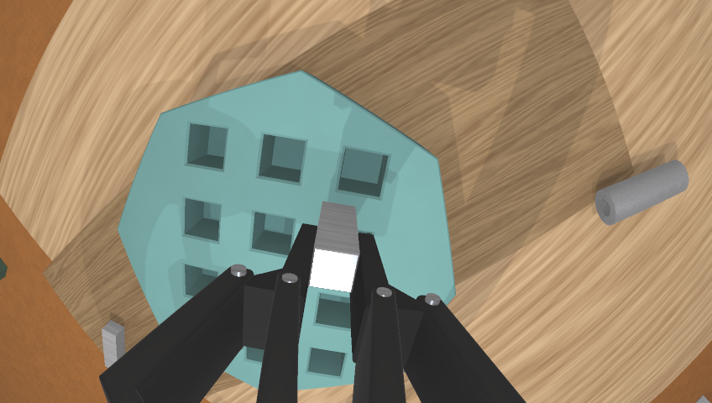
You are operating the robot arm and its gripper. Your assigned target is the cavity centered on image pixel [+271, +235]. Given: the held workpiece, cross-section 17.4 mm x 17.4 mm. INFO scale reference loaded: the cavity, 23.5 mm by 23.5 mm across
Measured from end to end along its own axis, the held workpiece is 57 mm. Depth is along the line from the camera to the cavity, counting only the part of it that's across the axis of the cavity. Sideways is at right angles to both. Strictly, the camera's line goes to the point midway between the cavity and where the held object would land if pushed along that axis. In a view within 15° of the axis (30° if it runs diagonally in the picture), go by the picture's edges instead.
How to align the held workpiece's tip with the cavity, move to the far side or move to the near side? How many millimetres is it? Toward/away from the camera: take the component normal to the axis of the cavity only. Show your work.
Leading end at (336, 218), cavity at (271, 235)
Gap along the axis ≈ 10.9 mm
Pushed straight in, it lands at (337, 212)
Its miss has a component of 47.0 px to the near side
Scale that way ≈ 1.64 px/mm
Offset = 47.0 / 1.64 = 28.7 mm
Final answer: 28.7 mm to the far side

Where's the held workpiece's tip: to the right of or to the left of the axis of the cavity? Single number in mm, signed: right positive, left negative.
29.4

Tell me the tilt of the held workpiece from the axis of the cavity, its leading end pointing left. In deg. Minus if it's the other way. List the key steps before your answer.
Leading end at (336, 218)
50 mm back along its center line: (333, 262)
If it were straight, that would be at (328, 260)
The difference has a component of 5.6 px right
At about 2.5 px/mm, that's 5.6 / 2.5 = 2.2 mm
Its rear end leans asin(2.2 / 50) = 3° that way, so its leading end points left
Final answer: 3

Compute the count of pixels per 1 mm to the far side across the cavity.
1.5

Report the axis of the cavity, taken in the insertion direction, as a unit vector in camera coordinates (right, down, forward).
[0.01, -0.29, 0.96]

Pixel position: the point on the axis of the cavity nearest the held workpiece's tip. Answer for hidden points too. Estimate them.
(267, 242)
